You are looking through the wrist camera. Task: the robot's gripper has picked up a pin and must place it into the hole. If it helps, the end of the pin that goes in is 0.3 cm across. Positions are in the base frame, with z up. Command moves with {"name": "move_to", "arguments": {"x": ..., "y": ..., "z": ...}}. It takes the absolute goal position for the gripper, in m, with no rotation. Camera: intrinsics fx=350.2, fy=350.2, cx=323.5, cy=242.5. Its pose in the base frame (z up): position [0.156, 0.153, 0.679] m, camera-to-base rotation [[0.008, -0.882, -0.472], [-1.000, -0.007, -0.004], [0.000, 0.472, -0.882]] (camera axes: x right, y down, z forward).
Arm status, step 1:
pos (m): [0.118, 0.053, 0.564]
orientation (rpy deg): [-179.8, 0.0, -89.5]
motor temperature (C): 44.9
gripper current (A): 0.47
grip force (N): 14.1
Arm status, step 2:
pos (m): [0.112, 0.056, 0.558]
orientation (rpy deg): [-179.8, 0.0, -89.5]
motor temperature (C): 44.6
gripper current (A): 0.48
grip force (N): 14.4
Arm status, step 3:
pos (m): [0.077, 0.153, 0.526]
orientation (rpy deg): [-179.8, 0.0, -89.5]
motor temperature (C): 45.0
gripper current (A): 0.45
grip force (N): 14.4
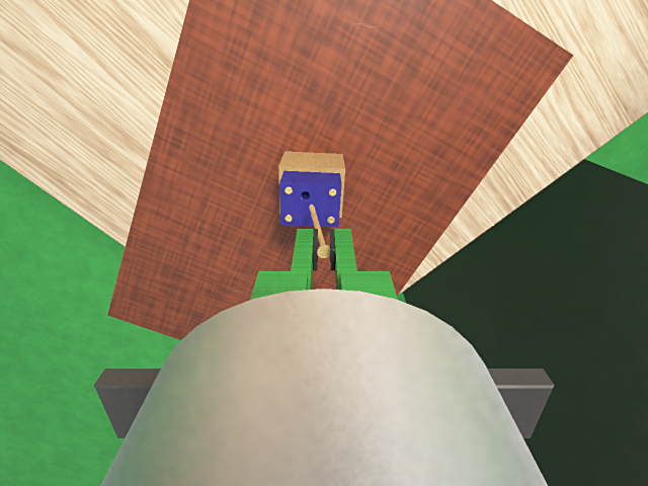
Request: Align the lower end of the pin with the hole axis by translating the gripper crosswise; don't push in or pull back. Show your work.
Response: Now at [0.077, 0.153, 0.526]
Move by [-0.001, 0.004, 0.000]
x: 0.077 - 0.001 = 0.076
y: 0.153 + 0.004 = 0.157
z: 0.526 + 0.000 = 0.526
Answer: {"name": "move_to", "arguments": {"x": 0.076, "y": 0.157, "z": 0.526}}
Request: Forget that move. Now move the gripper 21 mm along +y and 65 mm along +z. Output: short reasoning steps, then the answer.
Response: Now at [0.077, 0.153, 0.526]
Move by [0.000, 0.021, 0.065]
x: 0.077 + 0.000 = 0.077
y: 0.153 + 0.021 = 0.174
z: 0.526 + 0.065 = 0.591
Answer: {"name": "move_to", "arguments": {"x": 0.077, "y": 0.174, "z": 0.591}}
